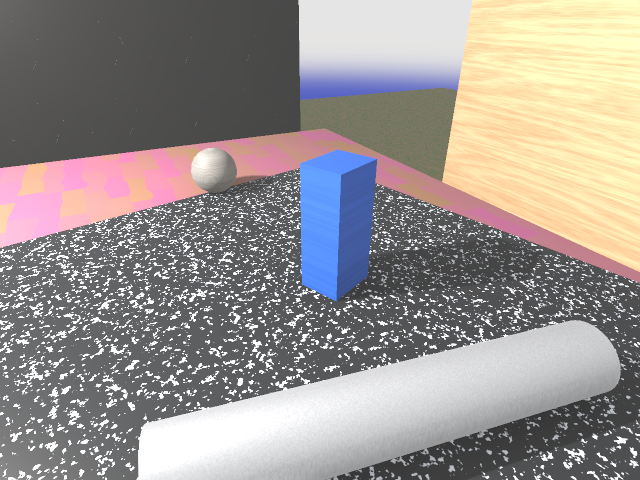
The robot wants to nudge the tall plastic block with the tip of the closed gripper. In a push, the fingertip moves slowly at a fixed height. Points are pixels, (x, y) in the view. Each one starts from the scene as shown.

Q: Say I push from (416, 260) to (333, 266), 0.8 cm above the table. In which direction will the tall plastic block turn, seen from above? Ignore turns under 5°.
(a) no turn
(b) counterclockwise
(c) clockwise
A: b

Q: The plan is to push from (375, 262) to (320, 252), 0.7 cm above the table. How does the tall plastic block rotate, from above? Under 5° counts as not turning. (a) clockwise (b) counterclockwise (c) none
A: b
